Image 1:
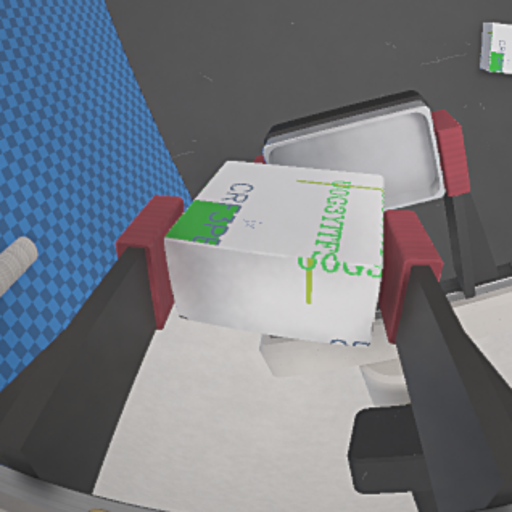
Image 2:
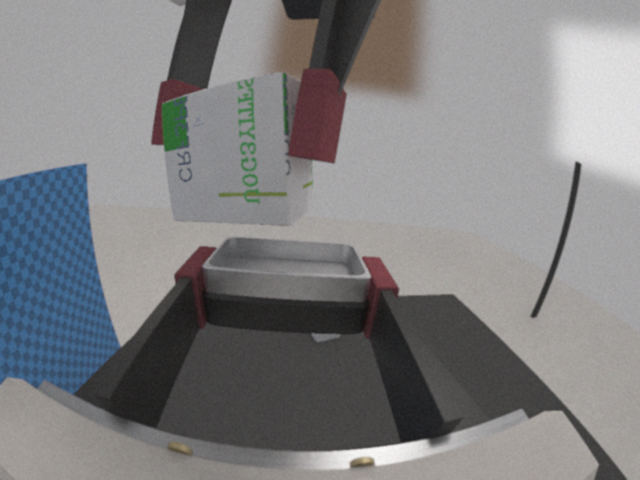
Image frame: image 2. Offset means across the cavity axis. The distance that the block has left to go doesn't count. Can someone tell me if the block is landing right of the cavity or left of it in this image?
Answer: It's landing left of it.
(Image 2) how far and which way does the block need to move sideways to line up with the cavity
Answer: 20.1 mm right
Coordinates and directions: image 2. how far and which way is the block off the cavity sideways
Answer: 20.1 mm left
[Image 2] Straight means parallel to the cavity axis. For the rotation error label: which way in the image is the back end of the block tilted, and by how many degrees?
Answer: Left, 7°
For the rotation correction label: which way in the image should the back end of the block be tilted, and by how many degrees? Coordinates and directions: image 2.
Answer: Right, 7°
